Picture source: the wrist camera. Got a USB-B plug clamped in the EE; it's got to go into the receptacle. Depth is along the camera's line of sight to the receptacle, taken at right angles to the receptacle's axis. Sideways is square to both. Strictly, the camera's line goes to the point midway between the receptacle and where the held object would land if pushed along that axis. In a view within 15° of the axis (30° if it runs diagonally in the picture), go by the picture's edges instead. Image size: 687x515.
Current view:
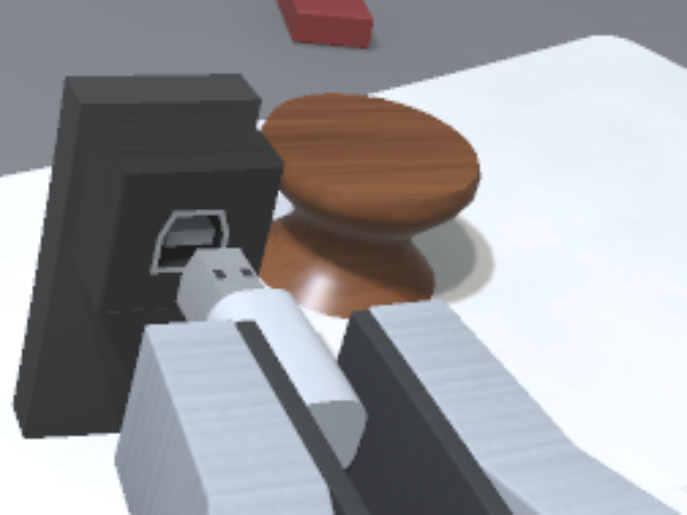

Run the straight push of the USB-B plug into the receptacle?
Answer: Yes. It's lined up and straight, so slide it straight in.
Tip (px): [211, 272]
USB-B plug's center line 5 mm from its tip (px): [225, 295]
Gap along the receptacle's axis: 7.3 mm
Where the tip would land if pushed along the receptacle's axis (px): [192, 241]
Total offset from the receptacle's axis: 0.0 mm
